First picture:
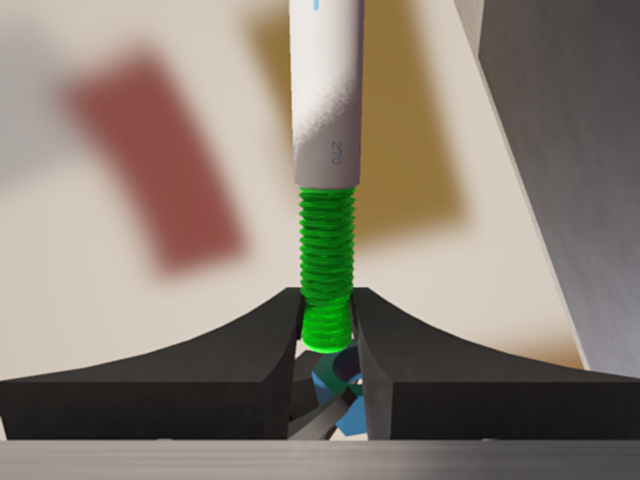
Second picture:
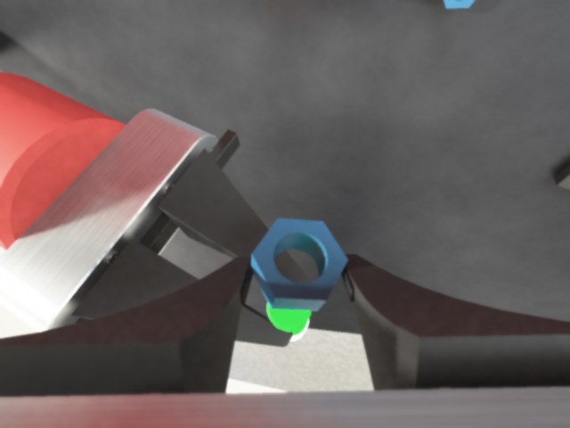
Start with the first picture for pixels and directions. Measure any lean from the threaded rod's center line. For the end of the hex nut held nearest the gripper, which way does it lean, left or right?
right

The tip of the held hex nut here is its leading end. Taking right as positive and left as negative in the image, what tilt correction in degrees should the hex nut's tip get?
9°

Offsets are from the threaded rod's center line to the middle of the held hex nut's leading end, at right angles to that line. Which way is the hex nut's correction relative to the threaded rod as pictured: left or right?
Left

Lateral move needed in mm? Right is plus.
-9.9 mm

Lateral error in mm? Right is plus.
9.9 mm

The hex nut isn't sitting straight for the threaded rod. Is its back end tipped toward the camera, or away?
Away

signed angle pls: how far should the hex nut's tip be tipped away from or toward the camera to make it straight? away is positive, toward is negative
+5°

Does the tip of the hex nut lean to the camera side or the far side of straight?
It leans to the camera side, by 5°.

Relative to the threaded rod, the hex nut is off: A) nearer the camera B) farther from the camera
A

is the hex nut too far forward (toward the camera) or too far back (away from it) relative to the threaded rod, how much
too far forward, 2.9 mm

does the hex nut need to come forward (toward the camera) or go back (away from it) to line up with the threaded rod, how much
back, 2.9 mm
